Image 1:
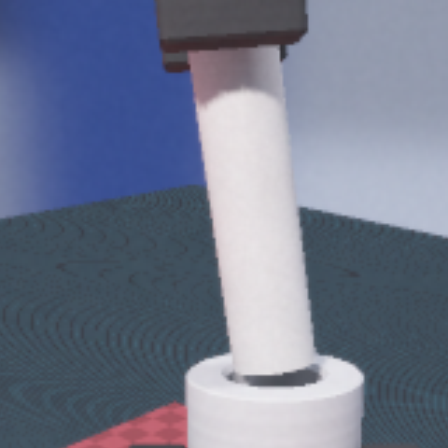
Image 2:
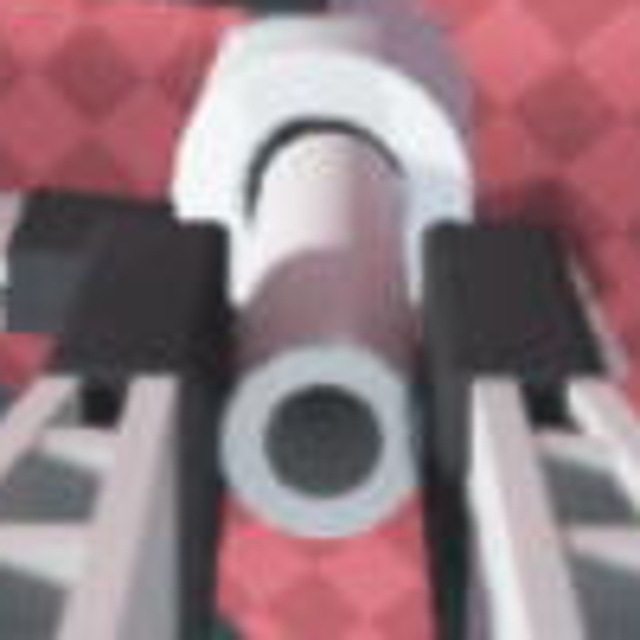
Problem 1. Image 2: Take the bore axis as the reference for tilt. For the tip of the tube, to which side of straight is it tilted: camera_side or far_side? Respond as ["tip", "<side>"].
["tip", "far_side"]

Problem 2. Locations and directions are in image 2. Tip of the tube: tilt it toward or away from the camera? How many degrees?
Toward, 7.9°

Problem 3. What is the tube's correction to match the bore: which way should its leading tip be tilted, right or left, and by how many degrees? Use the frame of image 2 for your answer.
Right, 1.8 degrees

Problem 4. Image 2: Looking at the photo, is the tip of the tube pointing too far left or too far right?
It's pointing too far left.

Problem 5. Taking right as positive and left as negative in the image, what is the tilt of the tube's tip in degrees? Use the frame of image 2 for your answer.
-1.8°
